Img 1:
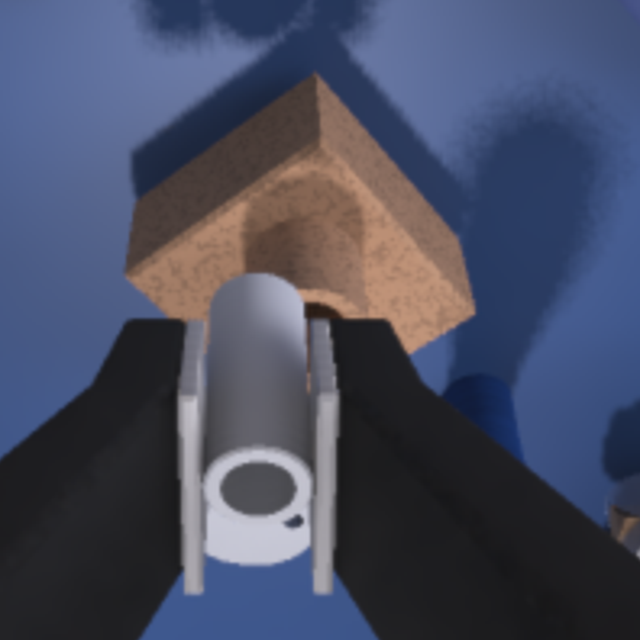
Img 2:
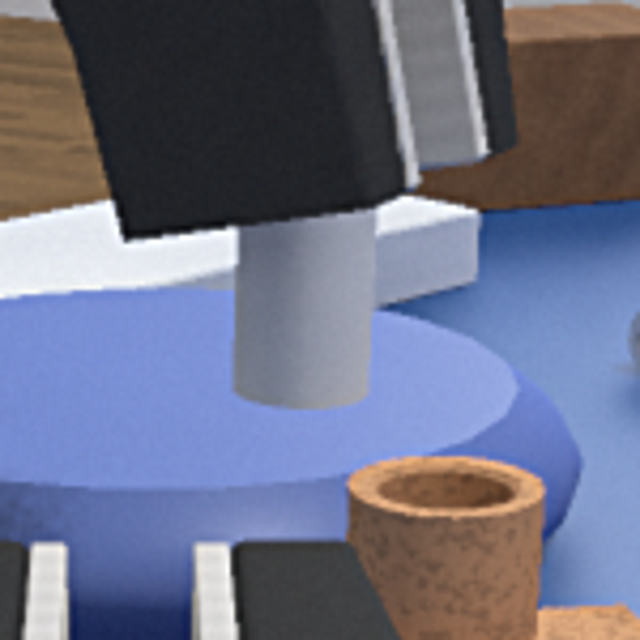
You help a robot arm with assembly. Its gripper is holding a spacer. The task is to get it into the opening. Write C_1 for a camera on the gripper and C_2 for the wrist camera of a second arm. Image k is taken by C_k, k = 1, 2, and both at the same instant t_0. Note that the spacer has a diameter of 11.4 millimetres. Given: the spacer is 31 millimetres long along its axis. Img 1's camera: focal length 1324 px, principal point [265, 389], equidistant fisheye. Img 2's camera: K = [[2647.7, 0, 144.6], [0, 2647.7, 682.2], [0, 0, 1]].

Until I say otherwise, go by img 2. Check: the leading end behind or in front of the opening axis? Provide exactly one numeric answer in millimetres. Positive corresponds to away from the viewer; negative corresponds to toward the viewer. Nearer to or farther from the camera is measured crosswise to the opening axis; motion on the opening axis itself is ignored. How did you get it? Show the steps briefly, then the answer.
Img 2: leading end at [300, 389], opening at [446, 485]
Img 1: leading end at [256, 312], opening at [307, 341]
Let g be the gap along the axis, d the offset away from img 2's camera, and s the offset to the right in img 2
s ≈ -12.5 mm
In img 2 it looks 7.6 mm out along the axis: 0.95 g + 0.31 d + 0.01 s = 7.6
In img 1 it looks -5.8 mm across the axis (right is positive): 0.93 d + 0.36 s = -5.8
Solving: g = 8.6 mm, d = -1.4 mm
Answer: -1.4

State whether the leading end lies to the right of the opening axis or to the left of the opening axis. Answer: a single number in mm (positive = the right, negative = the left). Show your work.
Leading end at [300, 389], opening at [446, 485]
Gap along the axis ≈ 8.6 mm
Pushed straight in, it lands at [298, 486]
Its miss has a component of 147.7 px to the left
Scale that way ≈ 11.78 px/mm
Offset = 147.7 / 11.78 = 12.5 mm
Answer: -12.5
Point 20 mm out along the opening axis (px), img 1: [312, 441]
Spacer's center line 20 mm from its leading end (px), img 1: [257, 420]
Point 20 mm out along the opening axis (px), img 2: [456, 254]
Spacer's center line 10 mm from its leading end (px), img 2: [304, 272]
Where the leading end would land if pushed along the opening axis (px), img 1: [256, 272]

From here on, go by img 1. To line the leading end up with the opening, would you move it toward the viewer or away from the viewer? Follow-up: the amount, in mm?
11.0 mm away

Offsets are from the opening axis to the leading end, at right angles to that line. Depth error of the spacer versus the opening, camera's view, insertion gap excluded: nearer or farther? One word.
nearer
